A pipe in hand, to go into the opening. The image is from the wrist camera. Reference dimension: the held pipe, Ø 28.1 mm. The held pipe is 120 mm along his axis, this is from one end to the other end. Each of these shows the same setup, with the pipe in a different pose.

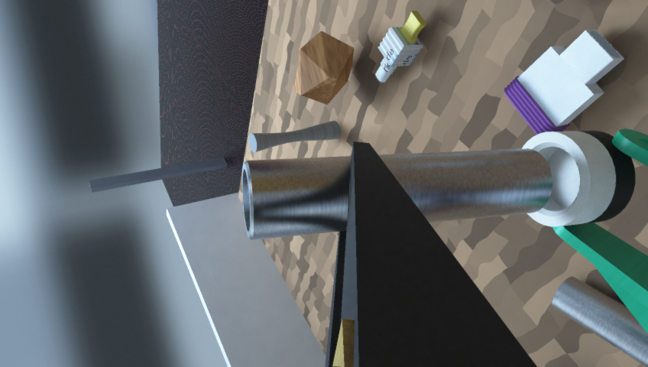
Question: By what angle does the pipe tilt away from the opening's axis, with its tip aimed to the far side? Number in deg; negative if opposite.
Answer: 0

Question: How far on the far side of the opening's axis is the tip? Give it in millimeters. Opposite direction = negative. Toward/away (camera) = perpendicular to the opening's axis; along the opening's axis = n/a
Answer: 0.0

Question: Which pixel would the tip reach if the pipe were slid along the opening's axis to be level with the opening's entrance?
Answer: (547, 179)

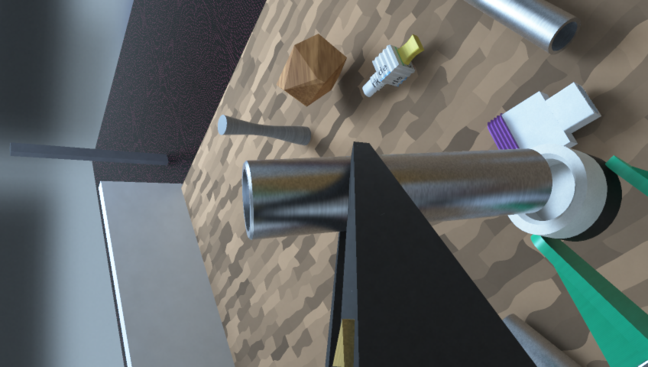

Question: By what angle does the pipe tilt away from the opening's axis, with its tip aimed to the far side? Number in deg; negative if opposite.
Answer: -5

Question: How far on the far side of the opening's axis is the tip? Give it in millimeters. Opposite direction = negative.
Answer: -2.2

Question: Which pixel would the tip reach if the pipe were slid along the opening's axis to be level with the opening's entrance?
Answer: (546, 186)

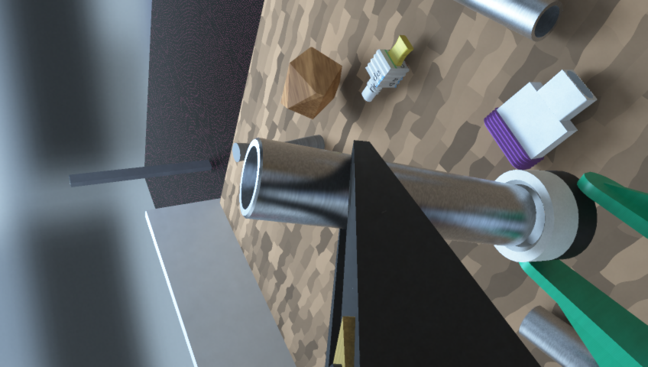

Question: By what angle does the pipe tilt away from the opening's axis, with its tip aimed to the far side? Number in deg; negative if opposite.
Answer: +5

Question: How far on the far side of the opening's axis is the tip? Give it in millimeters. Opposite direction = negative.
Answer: 0.0

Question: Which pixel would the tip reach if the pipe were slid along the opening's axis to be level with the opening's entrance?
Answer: (515, 215)

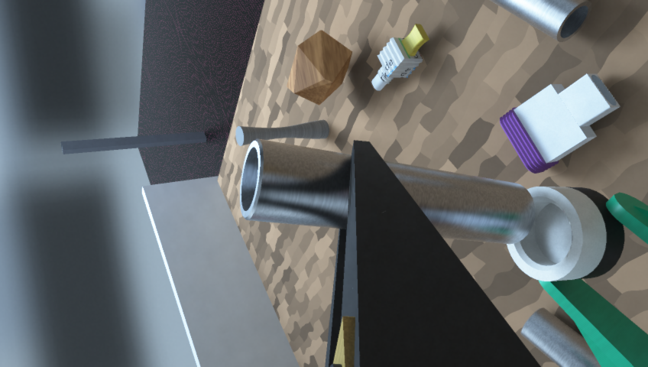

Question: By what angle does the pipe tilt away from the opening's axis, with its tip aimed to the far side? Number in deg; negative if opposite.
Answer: +5

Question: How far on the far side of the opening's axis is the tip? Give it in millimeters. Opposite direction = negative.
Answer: +6.9

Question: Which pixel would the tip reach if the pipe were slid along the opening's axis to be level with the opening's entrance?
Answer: (526, 213)

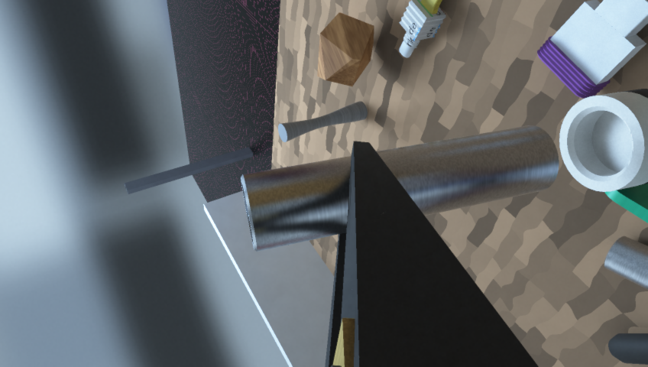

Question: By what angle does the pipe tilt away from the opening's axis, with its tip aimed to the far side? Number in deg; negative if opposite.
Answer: 0

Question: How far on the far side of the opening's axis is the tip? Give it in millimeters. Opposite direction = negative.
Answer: +1.8

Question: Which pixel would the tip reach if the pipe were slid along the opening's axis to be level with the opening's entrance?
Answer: (594, 147)

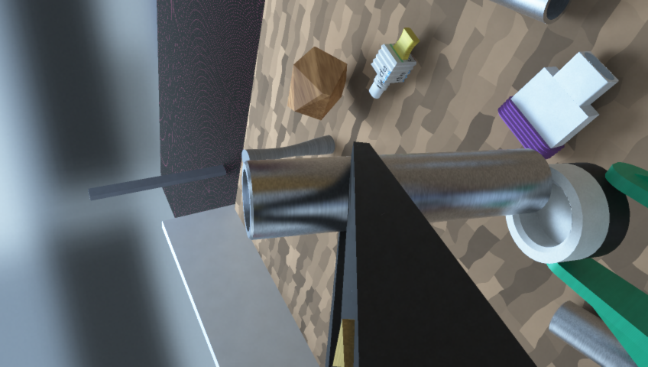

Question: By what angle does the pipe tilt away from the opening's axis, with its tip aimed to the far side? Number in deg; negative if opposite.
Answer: 0

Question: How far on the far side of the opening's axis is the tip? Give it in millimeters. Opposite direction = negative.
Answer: +3.1

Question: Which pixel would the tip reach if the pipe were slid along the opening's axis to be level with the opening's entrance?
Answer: (529, 180)
